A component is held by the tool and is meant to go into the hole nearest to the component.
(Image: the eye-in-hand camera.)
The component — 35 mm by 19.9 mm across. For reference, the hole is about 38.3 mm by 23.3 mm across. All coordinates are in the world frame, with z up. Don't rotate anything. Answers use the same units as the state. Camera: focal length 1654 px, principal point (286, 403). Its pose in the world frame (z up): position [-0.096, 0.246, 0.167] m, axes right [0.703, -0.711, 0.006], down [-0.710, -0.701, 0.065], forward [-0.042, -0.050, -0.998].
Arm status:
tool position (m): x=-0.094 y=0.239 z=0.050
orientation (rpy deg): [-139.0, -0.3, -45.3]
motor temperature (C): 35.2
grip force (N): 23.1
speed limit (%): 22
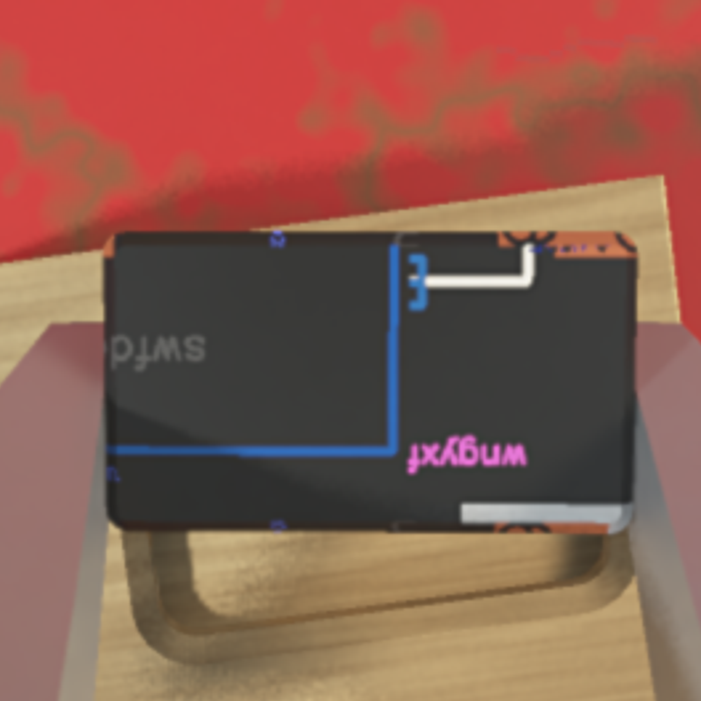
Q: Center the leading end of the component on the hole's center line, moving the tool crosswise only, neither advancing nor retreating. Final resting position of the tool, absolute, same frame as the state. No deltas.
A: x=-0.100 y=0.231 z=0.050

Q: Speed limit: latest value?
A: 22%
